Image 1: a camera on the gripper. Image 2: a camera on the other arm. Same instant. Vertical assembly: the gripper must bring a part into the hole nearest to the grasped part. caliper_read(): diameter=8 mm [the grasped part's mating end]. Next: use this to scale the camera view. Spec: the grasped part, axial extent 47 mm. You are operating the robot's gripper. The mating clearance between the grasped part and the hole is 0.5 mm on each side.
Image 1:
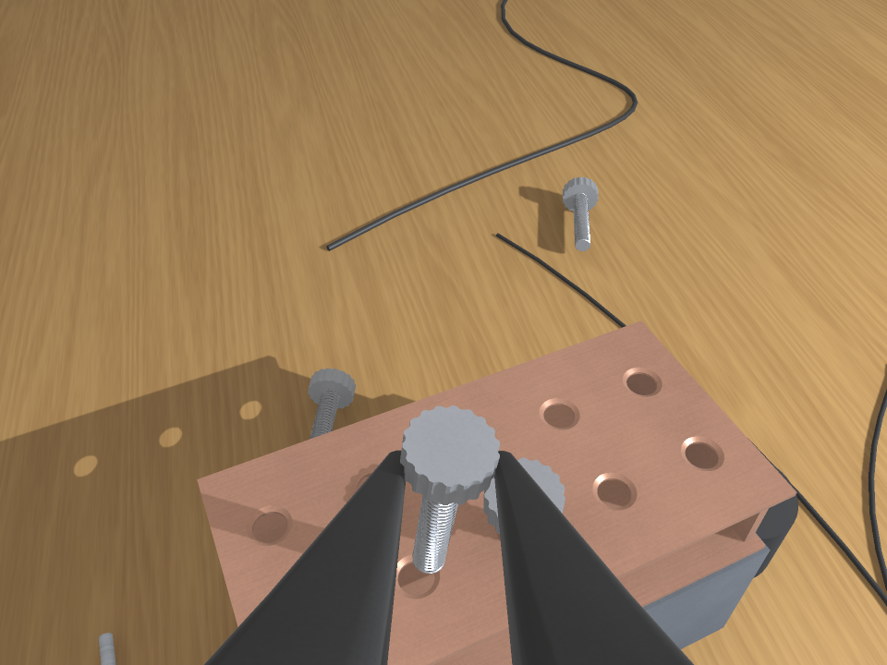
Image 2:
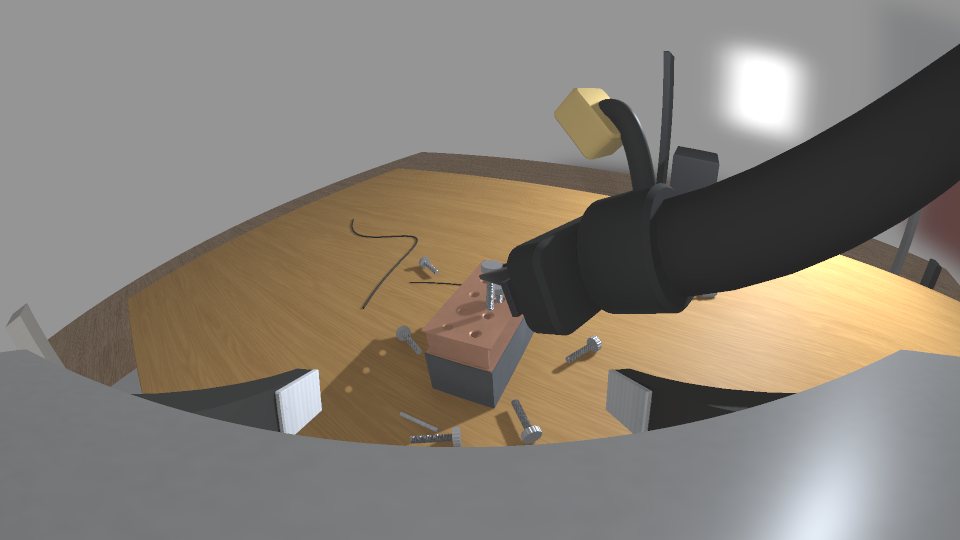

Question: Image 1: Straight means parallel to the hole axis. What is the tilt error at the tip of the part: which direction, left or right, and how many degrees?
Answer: Left, 7°
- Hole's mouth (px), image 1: [416, 576]
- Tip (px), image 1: [428, 559]
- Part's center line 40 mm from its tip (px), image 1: [447, 463]
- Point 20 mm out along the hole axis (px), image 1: [413, 534]
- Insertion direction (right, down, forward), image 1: [0.01, 0.70, 0.72]
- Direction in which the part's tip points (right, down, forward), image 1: [-0.11, 0.69, 0.72]
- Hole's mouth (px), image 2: [488, 315]
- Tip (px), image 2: [489, 308]
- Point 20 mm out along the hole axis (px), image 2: [487, 298]
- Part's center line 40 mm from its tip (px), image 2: [491, 271]
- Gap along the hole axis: 6.8 mm
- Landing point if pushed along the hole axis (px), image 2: [490, 313]
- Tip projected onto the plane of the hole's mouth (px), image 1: [429, 572]

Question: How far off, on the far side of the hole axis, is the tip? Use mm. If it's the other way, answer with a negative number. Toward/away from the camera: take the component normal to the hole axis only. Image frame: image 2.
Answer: 2.7

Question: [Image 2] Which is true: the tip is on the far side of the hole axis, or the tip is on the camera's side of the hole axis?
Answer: Far side

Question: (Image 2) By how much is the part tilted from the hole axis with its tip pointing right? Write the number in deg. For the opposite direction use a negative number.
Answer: -5

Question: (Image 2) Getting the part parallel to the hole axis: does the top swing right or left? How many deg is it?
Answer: Left, 5°
